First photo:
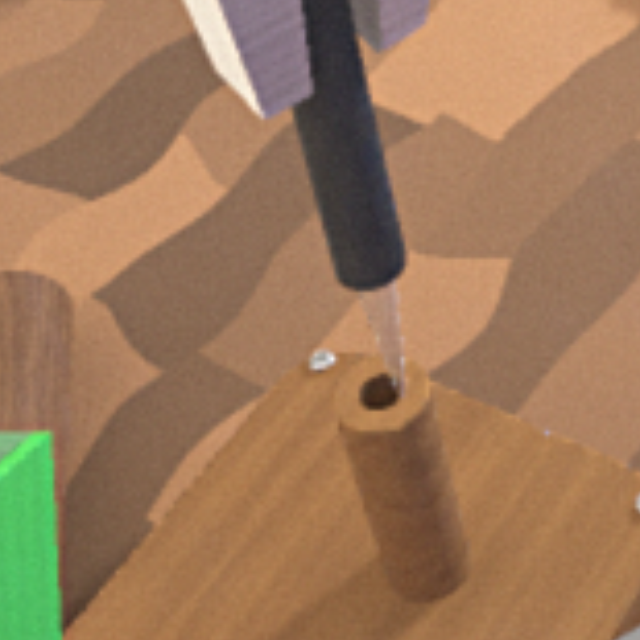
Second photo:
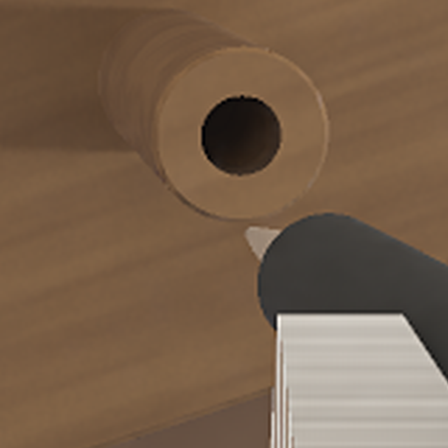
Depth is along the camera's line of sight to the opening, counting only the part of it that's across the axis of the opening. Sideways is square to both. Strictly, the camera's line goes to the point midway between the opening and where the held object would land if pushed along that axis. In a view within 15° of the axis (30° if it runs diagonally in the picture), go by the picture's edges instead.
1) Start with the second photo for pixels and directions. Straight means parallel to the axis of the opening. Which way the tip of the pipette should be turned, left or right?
It should be turned to the right.

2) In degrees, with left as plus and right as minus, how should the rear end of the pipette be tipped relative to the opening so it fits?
+2°

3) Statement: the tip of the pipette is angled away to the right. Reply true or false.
false

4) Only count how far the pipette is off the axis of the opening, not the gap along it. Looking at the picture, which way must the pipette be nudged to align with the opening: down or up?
Up

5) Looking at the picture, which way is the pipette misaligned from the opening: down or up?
Down

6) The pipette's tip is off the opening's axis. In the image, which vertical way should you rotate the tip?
Up

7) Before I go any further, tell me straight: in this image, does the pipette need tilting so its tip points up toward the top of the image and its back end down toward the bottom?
Yes
